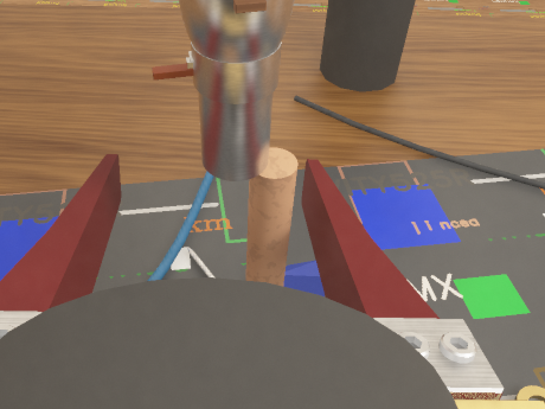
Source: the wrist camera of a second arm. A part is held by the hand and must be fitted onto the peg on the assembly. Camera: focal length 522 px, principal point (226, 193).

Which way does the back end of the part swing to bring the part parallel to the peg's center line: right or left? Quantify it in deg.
left, 0.1°
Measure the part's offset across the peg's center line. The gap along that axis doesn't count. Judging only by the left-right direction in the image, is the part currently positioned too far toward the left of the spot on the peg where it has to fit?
Yes
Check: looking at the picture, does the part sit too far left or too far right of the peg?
Too far left
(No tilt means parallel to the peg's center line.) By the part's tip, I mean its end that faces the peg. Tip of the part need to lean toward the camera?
Yes
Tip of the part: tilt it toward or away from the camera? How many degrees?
Toward, 1.6°
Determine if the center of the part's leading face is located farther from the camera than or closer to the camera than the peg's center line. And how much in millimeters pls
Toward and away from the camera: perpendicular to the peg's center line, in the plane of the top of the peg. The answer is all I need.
0 mm
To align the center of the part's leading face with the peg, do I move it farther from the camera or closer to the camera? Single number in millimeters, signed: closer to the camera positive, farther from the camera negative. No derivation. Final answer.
0
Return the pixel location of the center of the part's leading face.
(235, 158)
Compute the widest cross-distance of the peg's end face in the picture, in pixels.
48 px
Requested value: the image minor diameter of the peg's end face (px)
31 px
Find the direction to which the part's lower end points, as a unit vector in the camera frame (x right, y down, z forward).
[0.01, 0.70, 0.72]
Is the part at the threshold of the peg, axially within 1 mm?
yes
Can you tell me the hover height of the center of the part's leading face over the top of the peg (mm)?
0 mm
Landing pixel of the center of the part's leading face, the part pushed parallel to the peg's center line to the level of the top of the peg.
(235, 160)
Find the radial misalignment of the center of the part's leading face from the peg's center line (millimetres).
10 mm
